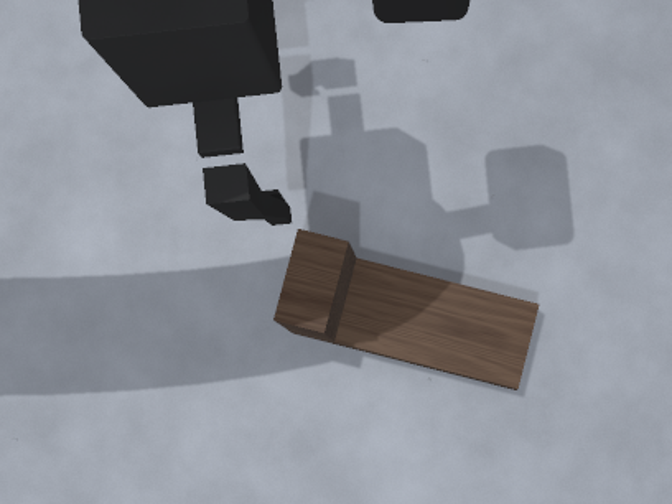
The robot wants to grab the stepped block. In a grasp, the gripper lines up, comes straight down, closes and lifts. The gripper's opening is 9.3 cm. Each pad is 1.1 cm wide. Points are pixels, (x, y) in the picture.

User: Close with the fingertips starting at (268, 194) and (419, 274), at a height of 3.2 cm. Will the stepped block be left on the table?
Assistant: Yes.
